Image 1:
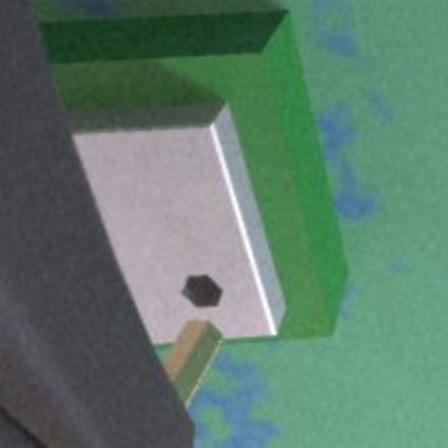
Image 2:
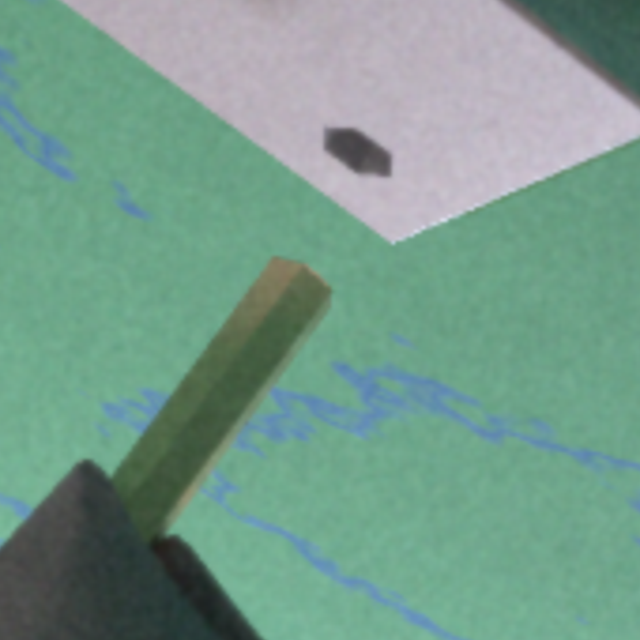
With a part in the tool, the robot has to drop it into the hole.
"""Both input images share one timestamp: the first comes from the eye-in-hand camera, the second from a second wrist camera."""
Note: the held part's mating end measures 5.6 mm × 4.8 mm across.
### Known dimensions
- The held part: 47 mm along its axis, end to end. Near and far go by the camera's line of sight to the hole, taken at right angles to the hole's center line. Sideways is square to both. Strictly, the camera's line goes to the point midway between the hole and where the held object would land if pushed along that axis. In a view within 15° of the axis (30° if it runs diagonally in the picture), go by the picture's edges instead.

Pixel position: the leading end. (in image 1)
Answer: (203, 333)

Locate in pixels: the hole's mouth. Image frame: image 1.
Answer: (201, 291)

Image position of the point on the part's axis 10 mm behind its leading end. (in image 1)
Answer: (179, 376)

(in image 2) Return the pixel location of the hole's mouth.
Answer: (357, 152)

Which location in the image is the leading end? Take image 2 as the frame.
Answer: (304, 278)

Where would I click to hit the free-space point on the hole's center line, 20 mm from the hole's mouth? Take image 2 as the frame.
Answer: (215, 389)

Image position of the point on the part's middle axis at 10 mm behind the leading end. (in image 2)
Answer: (222, 390)

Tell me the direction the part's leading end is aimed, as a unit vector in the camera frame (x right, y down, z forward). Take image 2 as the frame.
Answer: [0.59, -0.79, 0.16]

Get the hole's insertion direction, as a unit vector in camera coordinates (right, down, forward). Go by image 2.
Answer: [0.52, -0.84, 0.17]

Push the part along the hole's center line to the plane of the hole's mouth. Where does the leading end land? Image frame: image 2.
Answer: (366, 174)

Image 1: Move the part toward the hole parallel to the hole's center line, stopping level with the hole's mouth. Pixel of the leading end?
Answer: (218, 301)

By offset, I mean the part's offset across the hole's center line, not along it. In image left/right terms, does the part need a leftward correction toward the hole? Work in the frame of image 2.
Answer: Yes

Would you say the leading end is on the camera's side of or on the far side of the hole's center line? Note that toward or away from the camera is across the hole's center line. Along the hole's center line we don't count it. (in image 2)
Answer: far side

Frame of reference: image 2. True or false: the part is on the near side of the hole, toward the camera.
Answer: False

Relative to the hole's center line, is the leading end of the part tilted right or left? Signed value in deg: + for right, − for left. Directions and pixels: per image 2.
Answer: 5.3

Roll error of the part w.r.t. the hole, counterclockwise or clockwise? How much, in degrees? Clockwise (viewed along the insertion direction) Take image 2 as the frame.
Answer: 2.1° clockwise

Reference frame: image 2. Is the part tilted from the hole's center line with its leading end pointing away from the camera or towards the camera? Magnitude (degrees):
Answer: 0.4° towards
